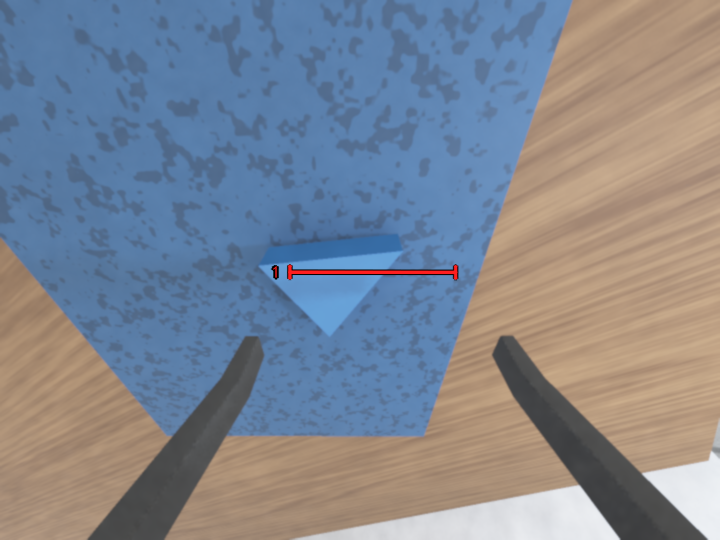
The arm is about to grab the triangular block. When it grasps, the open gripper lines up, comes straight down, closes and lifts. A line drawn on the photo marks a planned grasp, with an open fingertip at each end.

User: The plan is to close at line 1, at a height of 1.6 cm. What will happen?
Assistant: A finger hits the triangular block on the way in.

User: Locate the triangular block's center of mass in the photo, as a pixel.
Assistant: (330, 278)
